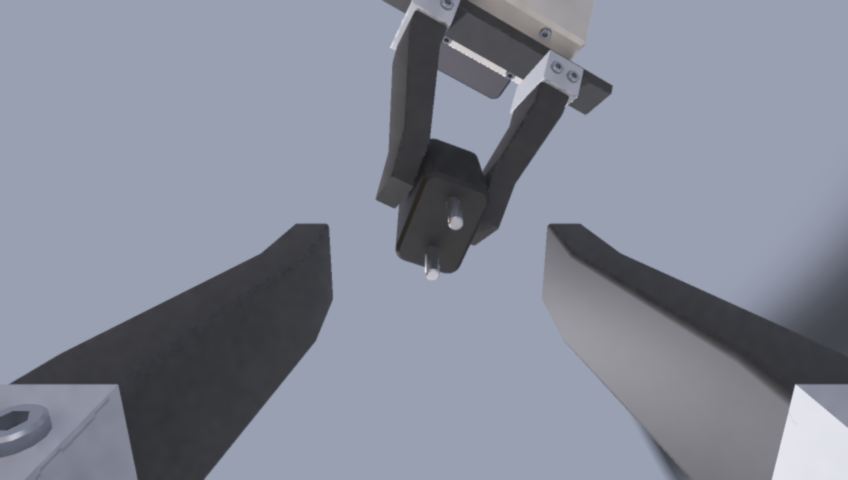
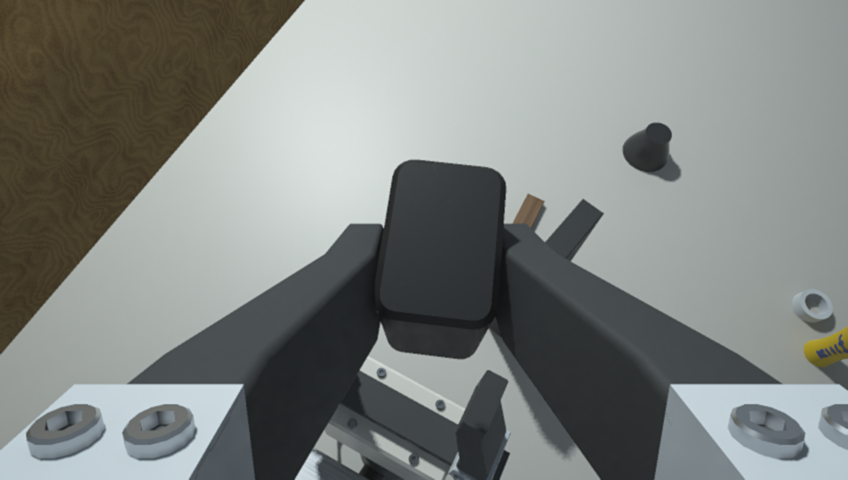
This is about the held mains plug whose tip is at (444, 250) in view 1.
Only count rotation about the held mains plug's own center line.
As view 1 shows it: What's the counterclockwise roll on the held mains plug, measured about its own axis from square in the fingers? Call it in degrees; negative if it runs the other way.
7
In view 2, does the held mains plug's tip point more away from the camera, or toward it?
away
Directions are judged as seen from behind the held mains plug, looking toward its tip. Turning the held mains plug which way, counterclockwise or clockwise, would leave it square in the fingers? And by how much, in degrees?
7 degrees counterclockwise
